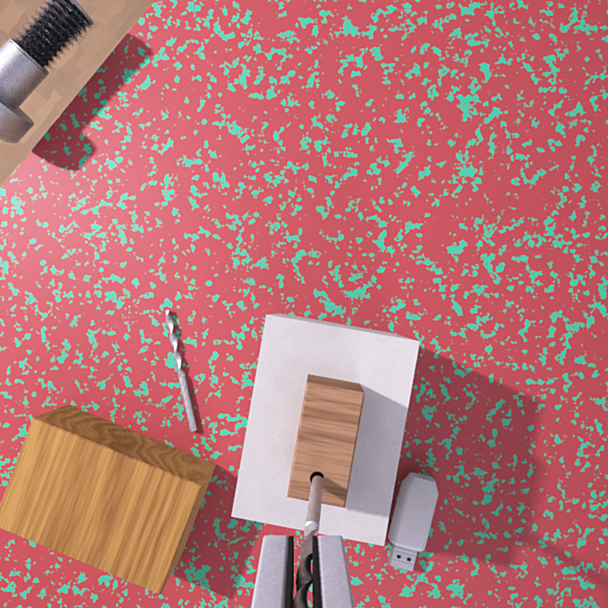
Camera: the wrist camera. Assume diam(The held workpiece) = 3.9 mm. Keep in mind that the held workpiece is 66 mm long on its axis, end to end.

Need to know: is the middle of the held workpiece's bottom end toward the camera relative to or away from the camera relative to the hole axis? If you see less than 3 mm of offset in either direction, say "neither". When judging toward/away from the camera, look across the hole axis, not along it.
neither

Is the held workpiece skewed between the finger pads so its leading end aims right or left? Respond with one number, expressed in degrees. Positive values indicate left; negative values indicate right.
-5
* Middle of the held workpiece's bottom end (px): (317, 480)
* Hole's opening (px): (317, 478)
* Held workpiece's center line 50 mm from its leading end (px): (304, 582)
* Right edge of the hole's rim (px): (324, 478)
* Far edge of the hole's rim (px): (317, 486)
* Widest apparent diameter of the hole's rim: 15 px
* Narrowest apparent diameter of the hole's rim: 14 px
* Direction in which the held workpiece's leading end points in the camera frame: [0.09, 0.01, 1.00]
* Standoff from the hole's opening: 1.5 mm
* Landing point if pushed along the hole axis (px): (317, 479)
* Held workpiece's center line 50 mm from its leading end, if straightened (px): (318, 584)
